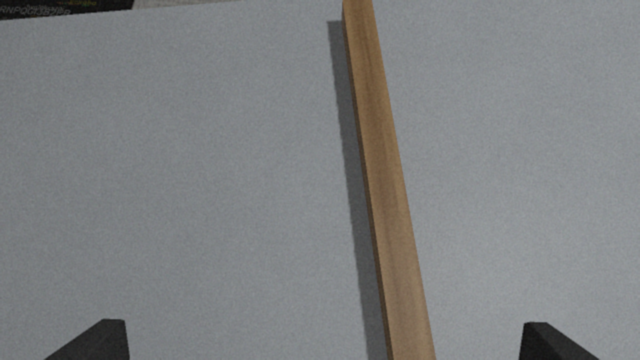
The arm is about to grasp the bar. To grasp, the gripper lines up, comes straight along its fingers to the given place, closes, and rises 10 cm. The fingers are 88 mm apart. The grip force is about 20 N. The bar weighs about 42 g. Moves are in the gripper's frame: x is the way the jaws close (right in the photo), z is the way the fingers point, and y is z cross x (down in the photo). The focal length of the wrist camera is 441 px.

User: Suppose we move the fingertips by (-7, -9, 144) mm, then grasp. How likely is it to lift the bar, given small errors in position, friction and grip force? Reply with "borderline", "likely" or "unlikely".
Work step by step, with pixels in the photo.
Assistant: Open fingertips: (228, 154) and (393, 155)
Their height above the table: 11 mm
Way in: a finger hits the bar at (402, 170).
Answer: unlikely
